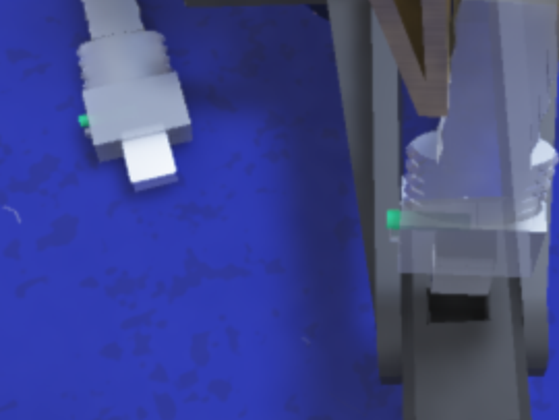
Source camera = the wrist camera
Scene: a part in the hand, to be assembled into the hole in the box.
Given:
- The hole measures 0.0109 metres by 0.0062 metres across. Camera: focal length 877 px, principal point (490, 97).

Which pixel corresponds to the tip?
(459, 280)
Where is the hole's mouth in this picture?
(458, 304)
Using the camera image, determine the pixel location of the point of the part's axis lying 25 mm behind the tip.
(472, 210)
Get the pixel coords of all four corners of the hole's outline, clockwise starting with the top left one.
(427, 289), (486, 286), (489, 319), (428, 322)
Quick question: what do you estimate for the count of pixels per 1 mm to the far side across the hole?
5.3
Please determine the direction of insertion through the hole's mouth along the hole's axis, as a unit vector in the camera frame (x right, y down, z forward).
[-0.04, 0.56, 0.83]
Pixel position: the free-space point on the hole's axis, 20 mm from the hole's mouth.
(459, 259)
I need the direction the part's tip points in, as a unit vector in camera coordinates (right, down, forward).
[-0.11, 0.60, 0.79]
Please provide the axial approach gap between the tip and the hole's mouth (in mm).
5
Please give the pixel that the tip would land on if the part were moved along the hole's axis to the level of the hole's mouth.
(459, 291)
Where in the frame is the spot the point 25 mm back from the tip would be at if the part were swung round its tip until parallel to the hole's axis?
(460, 218)
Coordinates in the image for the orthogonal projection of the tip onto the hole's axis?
(458, 293)
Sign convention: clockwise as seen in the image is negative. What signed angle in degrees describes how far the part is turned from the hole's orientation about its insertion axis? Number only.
-3
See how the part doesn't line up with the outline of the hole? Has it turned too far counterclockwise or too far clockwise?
clockwise
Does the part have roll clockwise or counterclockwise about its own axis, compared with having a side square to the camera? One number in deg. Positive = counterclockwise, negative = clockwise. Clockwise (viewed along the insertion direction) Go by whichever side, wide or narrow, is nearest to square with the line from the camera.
9
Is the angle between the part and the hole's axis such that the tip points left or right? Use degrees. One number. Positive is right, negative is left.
-4
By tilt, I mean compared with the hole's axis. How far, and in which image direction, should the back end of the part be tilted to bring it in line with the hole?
4° to the left
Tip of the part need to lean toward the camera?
No
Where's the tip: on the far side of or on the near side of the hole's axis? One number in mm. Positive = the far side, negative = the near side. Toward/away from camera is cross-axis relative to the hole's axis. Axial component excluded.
2
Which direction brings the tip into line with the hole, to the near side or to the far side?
Near side
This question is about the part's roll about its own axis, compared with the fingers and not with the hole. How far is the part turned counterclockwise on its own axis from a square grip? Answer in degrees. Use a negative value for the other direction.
0
